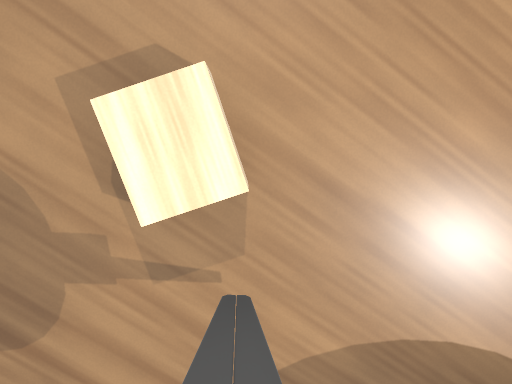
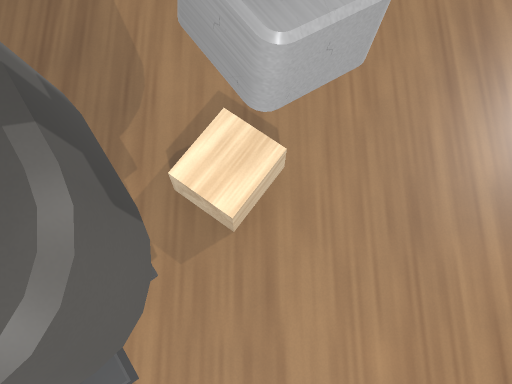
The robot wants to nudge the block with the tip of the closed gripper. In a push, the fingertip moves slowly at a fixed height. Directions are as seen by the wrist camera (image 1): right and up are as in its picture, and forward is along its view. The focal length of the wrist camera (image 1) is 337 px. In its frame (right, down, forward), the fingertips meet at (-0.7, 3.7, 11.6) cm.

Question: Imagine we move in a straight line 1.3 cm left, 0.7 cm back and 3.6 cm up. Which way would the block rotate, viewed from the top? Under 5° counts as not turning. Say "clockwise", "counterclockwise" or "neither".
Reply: neither
